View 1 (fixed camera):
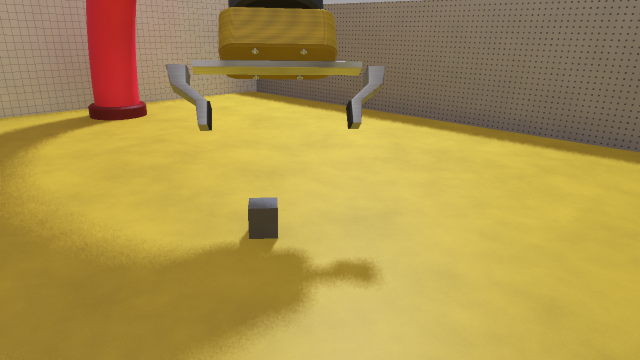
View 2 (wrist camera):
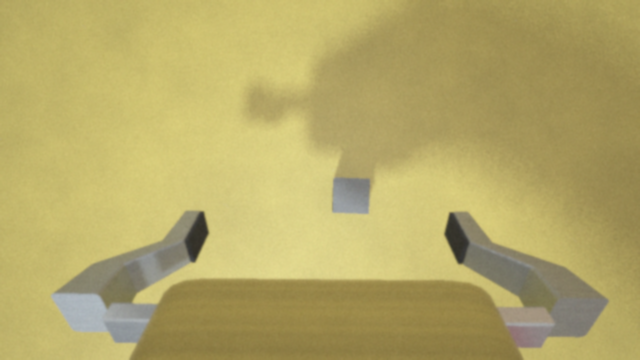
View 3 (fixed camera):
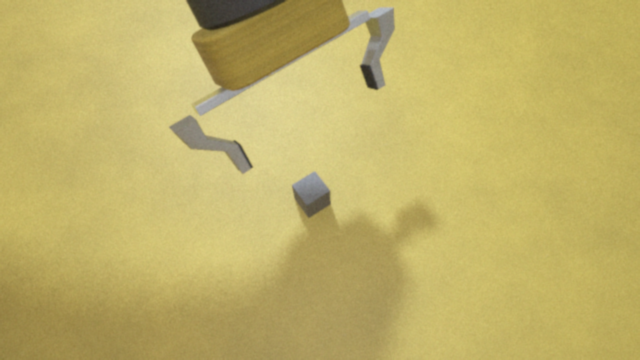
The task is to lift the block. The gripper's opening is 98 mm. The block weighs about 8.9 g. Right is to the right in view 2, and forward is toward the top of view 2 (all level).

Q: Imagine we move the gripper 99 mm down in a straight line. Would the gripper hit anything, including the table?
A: Yes.
